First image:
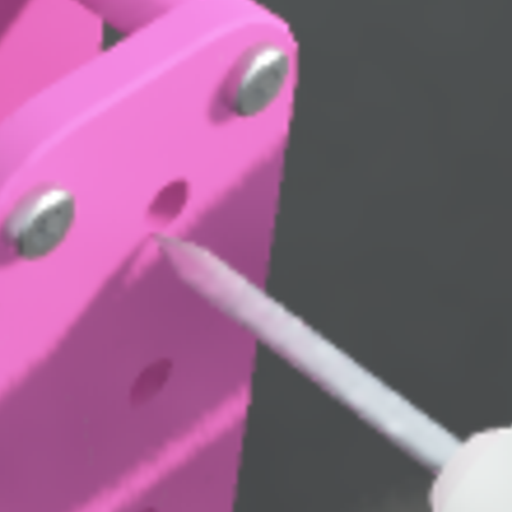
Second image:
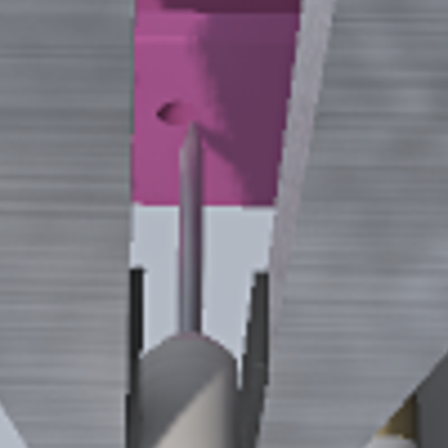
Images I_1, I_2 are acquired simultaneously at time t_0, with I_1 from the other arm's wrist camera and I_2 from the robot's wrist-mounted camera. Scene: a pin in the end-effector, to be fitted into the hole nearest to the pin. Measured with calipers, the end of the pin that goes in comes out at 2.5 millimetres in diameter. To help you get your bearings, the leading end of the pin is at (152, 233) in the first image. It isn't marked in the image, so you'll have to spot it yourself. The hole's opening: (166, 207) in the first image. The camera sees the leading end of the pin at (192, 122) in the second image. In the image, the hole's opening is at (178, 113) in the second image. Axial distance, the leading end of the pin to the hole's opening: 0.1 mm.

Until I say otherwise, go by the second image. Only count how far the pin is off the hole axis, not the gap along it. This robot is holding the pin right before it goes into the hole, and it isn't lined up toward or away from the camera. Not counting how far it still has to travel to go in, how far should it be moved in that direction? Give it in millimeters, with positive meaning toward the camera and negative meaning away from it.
+1.3 mm

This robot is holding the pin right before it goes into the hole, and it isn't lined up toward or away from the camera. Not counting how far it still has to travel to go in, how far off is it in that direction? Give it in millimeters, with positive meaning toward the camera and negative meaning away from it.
-1.3 mm

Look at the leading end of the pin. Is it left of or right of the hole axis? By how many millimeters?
1.5 mm right

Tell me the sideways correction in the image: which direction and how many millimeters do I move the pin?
Left, 1.5 mm
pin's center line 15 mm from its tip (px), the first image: (320, 360)
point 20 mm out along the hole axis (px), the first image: (394, 378)
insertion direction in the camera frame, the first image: [-0.67, -0.57, 0.46]
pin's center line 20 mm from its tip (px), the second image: (190, 287)
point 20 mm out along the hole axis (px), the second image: (175, 279)
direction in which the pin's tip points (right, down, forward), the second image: [0.06, -0.89, 0.46]
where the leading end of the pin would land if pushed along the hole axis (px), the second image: (192, 121)
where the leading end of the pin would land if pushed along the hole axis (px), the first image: (151, 232)
